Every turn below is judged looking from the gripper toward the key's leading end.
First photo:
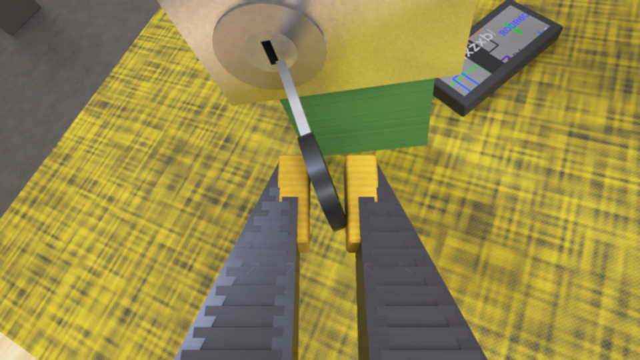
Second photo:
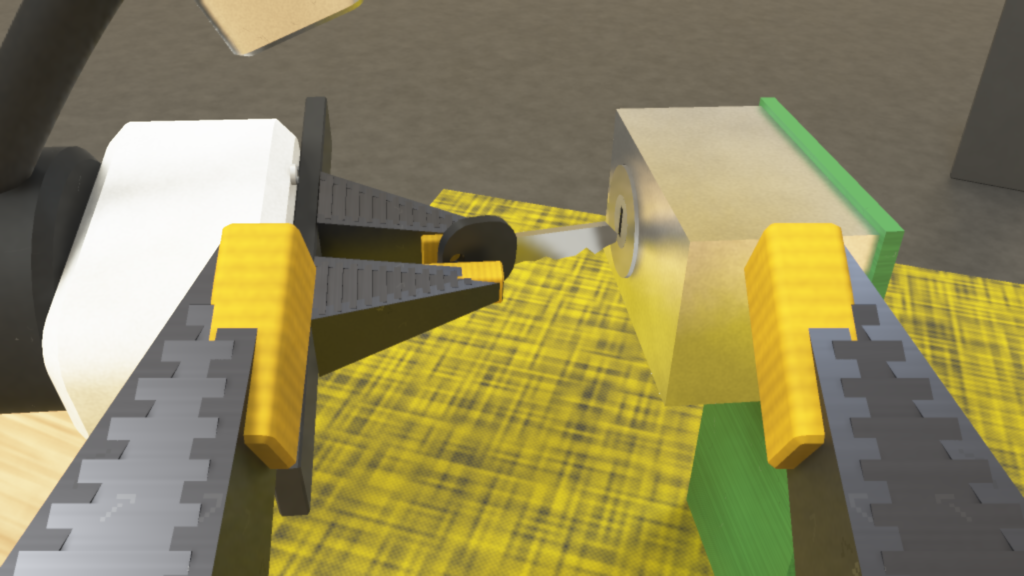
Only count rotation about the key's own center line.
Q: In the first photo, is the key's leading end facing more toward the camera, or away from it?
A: away

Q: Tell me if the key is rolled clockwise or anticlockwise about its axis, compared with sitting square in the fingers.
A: anticlockwise

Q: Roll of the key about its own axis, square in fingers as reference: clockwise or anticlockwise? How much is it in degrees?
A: anticlockwise, 14°
